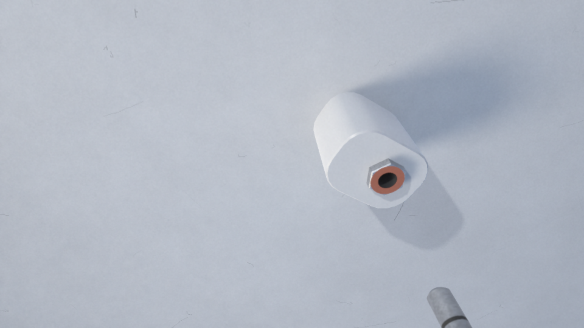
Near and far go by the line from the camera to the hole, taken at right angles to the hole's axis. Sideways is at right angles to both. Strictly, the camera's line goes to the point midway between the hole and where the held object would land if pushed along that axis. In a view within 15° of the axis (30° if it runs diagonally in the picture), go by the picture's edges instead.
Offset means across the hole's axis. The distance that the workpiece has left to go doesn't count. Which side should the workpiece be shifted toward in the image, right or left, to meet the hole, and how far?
Right, 2 mm
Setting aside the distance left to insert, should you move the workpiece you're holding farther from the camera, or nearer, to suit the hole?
Nearer
